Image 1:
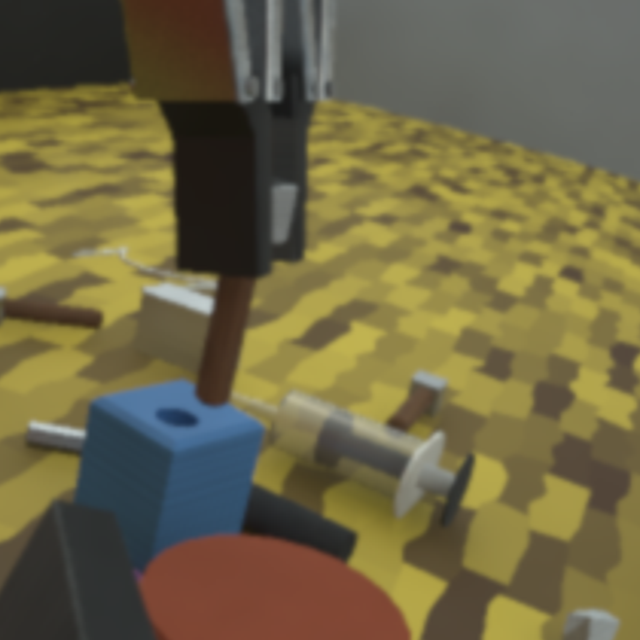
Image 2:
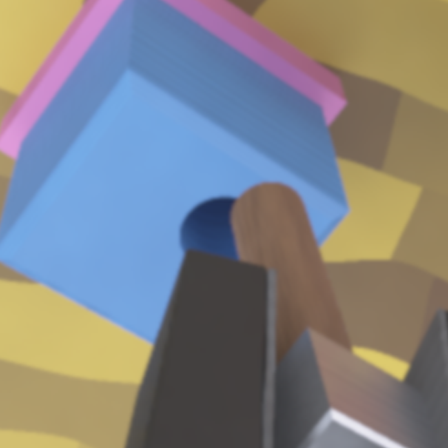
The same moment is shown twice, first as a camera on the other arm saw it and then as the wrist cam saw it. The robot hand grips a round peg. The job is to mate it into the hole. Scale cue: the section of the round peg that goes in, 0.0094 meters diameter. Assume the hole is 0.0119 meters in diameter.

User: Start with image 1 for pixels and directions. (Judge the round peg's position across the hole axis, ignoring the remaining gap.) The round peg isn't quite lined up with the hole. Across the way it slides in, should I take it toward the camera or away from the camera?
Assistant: away
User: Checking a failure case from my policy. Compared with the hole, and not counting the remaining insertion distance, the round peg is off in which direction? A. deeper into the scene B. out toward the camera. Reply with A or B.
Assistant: B
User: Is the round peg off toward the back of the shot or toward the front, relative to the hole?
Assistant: Toward the front
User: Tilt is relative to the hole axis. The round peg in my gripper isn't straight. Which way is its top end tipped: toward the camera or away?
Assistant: Toward the camera.
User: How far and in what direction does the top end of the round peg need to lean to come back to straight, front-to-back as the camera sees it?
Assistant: 3.0° away from the camera
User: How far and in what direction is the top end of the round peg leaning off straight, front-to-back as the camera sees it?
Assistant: 3.0° toward the camera
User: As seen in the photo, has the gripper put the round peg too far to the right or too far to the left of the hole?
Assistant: It has put it too far to the right.
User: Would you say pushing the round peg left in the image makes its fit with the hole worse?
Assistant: No
